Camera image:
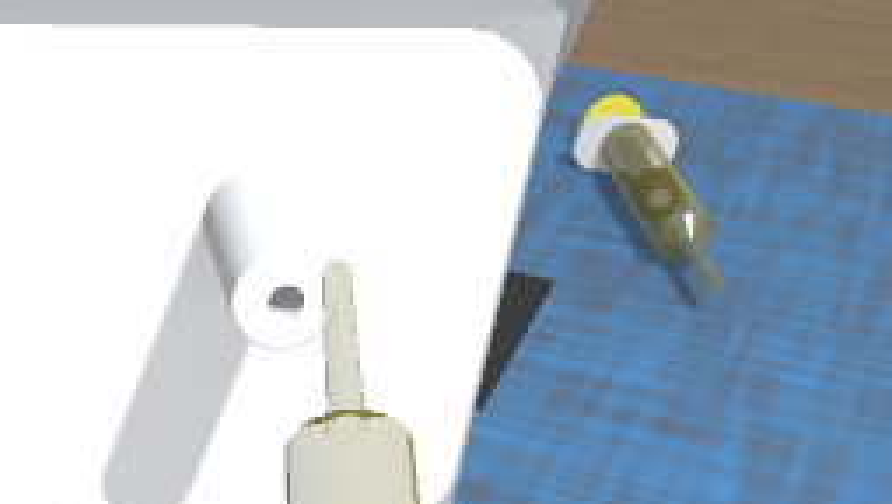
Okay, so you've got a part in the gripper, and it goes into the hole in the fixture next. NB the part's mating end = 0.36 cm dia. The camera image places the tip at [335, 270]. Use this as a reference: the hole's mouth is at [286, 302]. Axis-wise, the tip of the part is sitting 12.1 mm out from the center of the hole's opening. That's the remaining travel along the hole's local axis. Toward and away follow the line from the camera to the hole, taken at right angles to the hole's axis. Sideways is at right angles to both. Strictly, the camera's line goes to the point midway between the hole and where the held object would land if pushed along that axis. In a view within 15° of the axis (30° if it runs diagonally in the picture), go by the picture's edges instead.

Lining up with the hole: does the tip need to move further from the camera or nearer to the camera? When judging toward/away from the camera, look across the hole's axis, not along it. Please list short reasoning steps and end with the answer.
Tip at [335, 270], hole at [286, 302]
Gap along the axis ≈ 12.1 mm
Pushed straight in, it lands at [314, 224]
Its miss has a component of 59.2 px nearer to the camera
Scale that way ≈ 8.09 px/mm
Offset = 59.2 / 8.09 = 7.3 mm
So: further
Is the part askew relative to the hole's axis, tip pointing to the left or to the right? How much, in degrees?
right, 13 deg
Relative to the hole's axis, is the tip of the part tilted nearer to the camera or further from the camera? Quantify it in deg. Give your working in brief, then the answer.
Tip at [335, 270]
20 mm back along its center line: [345, 413]
If it were straight, that would be at [377, 358]
The difference has a component of 44.3 px further from the camera
At about 8.97 px/mm, that's 44.3 / 8.97 = 4.9 mm
Its rear end leans asin(4.9 / 20) = 14° that way, so its tip points nearer to the camera
So: nearer, 14 deg
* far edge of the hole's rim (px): [292, 317]
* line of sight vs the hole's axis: 28 deg
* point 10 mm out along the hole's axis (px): [302, 342]
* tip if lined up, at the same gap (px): [305, 351]
